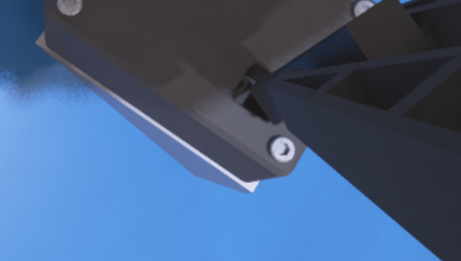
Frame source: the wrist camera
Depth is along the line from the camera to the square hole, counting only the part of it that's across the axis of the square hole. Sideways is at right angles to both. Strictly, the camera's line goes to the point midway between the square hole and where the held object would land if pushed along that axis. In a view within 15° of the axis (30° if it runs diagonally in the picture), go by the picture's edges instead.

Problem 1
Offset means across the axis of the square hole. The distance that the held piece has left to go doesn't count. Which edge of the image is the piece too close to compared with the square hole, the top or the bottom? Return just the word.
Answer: bottom
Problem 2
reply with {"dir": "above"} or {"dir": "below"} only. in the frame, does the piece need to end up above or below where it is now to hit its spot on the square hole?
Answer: {"dir": "above"}
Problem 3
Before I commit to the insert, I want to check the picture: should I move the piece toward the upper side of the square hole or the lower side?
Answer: Move it toward the upper side in the picture.
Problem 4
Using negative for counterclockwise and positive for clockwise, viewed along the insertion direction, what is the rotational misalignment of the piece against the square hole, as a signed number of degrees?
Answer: +23°
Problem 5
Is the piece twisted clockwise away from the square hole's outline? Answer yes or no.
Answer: Yes
